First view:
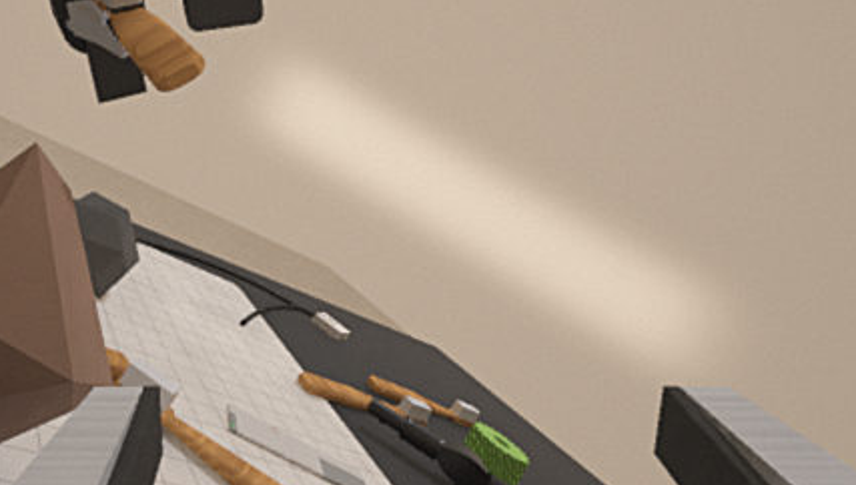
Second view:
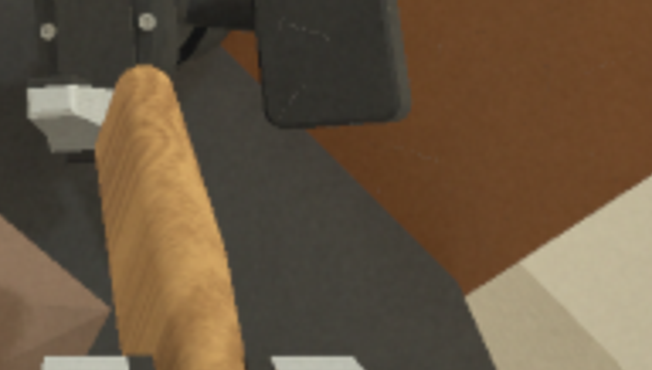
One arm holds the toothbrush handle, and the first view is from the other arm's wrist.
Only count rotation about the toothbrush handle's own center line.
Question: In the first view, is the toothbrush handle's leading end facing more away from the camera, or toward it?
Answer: toward
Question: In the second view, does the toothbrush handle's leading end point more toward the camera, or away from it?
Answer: away
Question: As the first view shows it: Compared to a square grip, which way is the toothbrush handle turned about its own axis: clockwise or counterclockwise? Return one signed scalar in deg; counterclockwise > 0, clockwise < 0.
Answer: +17
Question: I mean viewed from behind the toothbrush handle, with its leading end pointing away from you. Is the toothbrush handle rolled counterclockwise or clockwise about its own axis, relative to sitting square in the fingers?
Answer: clockwise
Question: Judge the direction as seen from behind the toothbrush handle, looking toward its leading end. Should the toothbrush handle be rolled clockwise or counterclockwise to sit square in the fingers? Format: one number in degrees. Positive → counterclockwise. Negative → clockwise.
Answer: +17
